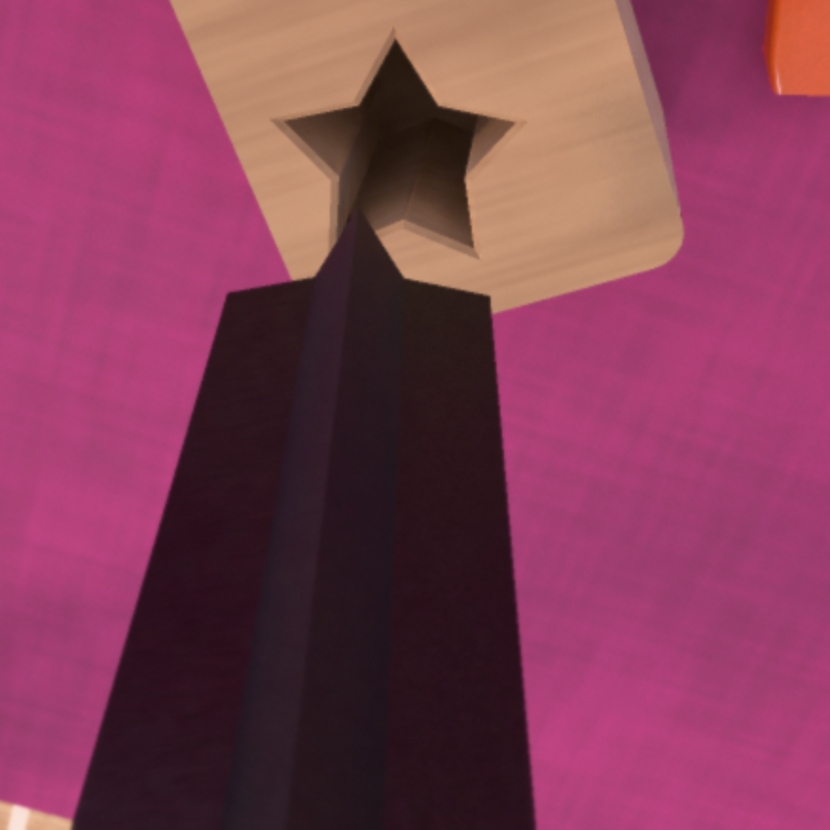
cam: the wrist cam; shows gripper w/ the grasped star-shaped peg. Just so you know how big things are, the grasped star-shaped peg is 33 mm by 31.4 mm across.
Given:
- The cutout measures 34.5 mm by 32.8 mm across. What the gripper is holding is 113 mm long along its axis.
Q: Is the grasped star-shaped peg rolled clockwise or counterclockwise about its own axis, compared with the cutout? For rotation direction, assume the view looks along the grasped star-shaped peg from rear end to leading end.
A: Clockwise
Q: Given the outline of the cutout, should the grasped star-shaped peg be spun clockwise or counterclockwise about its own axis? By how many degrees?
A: Counterclockwise, 3°
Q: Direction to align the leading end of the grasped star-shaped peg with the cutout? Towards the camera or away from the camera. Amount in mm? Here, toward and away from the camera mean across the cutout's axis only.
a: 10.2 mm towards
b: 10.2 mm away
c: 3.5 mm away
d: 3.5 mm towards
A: a
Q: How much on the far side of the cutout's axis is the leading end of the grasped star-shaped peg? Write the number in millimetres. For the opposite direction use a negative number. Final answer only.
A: +10.2
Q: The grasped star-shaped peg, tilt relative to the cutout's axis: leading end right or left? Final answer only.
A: Left
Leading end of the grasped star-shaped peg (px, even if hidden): (360, 327)
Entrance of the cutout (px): (400, 159)
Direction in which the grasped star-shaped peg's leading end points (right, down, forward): [-0.05, -0.44, 0.90]
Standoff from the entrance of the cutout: 34.6 mm
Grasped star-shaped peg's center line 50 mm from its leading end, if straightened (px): (285, 561)
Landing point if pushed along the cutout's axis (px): (393, 224)
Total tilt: 6°
